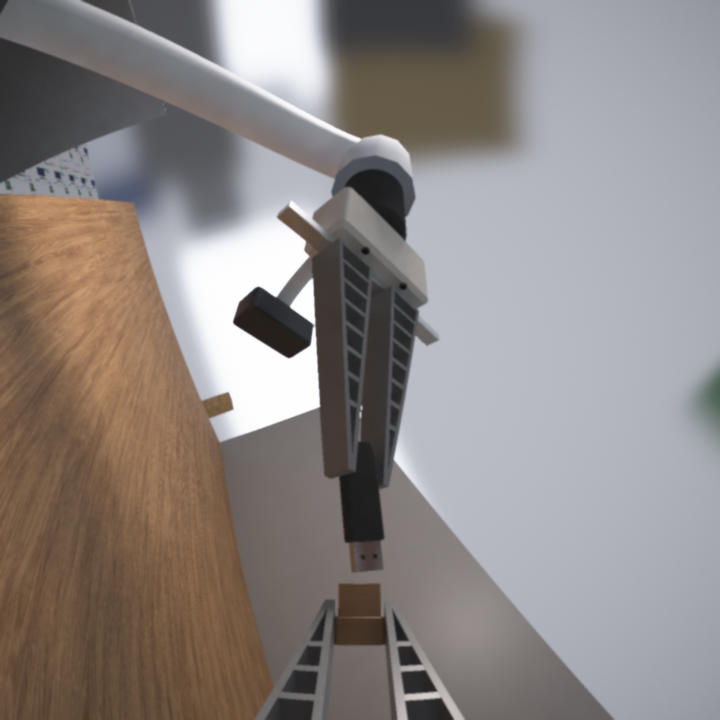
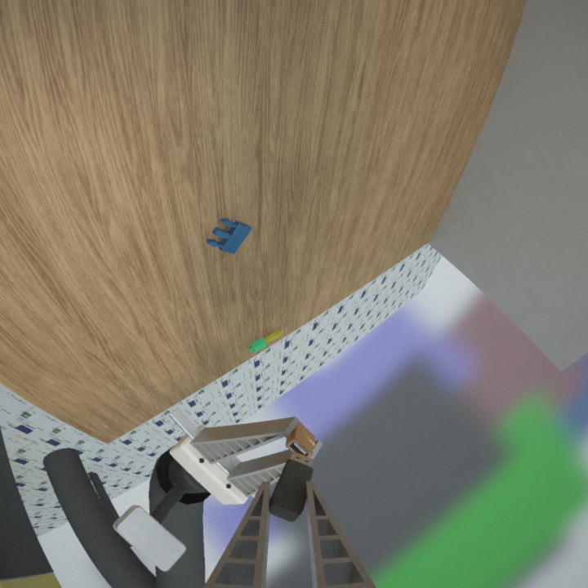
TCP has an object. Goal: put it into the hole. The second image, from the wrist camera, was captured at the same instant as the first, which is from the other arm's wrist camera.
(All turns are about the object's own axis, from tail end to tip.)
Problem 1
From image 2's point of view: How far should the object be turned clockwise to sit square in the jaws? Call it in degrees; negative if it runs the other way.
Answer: -21
